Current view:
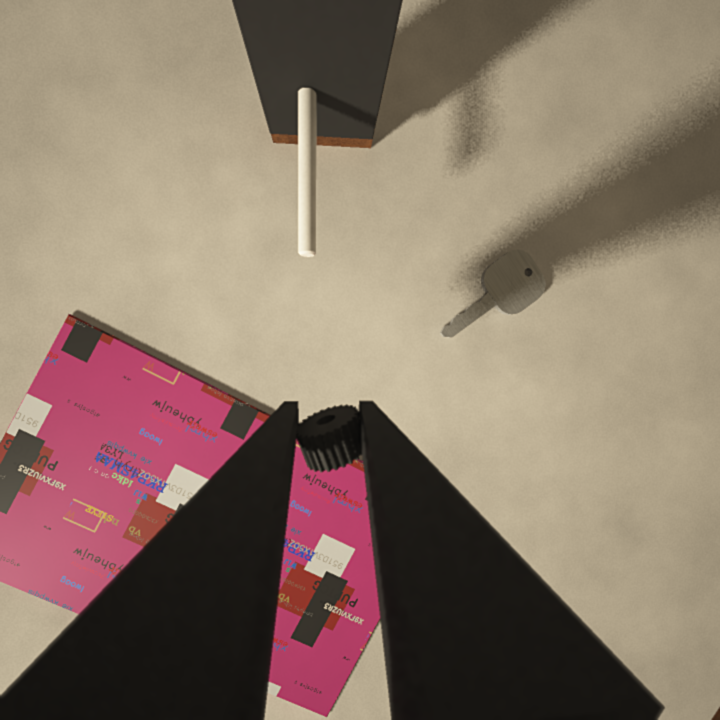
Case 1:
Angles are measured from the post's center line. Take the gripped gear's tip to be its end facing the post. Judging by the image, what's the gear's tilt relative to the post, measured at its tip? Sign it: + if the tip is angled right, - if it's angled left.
-19°
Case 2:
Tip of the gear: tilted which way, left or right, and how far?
19° to the left
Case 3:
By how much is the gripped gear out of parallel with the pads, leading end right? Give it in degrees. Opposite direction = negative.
-19
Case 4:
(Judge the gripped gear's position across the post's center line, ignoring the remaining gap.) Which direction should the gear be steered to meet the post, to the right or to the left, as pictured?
It should be steered to the left.
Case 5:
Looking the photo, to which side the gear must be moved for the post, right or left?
Left
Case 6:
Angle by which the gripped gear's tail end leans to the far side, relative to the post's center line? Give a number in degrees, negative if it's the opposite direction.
9
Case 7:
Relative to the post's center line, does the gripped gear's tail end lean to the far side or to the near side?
far side
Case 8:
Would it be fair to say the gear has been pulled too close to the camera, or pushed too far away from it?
pulled
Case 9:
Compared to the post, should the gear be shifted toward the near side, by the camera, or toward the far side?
Toward the far side, 10.9 mm.
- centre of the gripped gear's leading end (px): [325, 419]
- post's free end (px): [307, 255]
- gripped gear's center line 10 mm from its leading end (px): [335, 446]
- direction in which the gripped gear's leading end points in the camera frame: [-0.30, -0.92, -0.24]
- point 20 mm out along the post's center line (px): [307, 313]
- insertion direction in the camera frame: [0.01, -1.00, -0.05]
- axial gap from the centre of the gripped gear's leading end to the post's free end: 54.6 mm
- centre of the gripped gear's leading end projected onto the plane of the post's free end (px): [326, 247]
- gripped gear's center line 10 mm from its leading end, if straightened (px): [325, 450]
